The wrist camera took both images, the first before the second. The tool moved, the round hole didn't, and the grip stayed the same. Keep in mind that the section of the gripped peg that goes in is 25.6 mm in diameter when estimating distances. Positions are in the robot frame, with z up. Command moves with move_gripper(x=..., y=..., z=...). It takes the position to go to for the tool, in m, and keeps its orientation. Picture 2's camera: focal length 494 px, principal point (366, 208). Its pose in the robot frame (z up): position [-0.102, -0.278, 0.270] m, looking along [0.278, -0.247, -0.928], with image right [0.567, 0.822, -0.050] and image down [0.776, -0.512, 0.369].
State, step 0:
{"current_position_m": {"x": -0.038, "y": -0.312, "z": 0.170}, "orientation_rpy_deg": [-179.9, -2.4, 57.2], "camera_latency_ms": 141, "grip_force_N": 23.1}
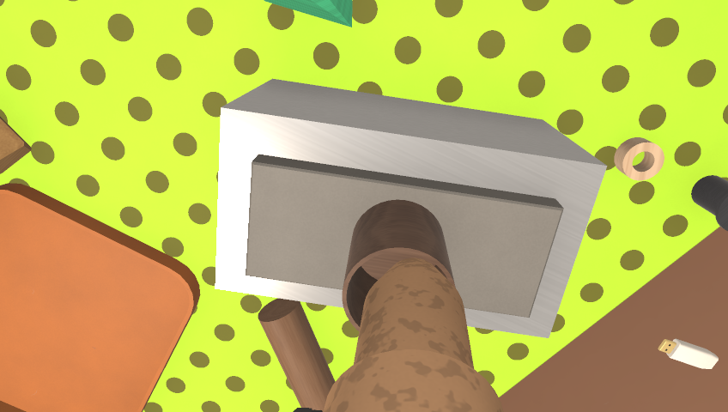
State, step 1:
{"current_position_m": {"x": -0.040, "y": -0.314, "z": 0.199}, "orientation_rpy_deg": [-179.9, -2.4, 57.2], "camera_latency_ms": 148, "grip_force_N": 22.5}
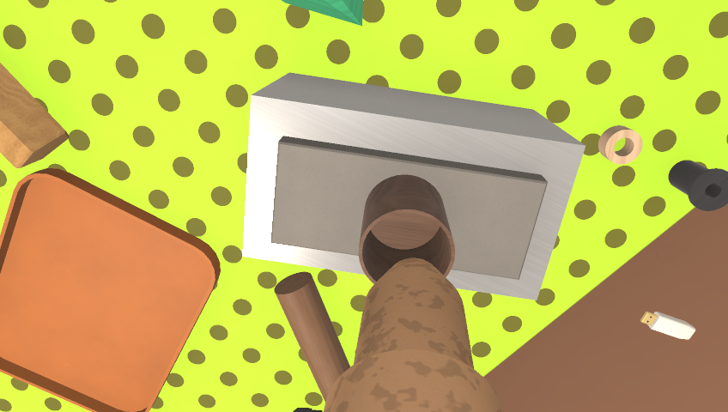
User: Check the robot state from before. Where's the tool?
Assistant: {"x": -0.040, "y": -0.314, "z": 0.199}
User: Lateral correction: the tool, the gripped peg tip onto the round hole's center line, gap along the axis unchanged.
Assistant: move_gripper(x=-0.035, y=-0.319, z=0.199)
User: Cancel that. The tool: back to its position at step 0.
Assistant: move_gripper(x=-0.038, y=-0.312, z=0.170)
